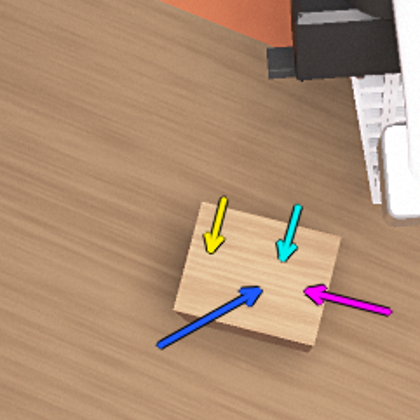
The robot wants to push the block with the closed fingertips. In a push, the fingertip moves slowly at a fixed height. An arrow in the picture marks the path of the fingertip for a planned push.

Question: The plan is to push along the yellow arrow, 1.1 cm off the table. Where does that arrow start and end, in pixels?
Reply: From (224, 199) to (210, 250)

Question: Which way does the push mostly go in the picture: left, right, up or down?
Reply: down

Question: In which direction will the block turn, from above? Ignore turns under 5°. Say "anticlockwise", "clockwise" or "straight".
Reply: anticlockwise
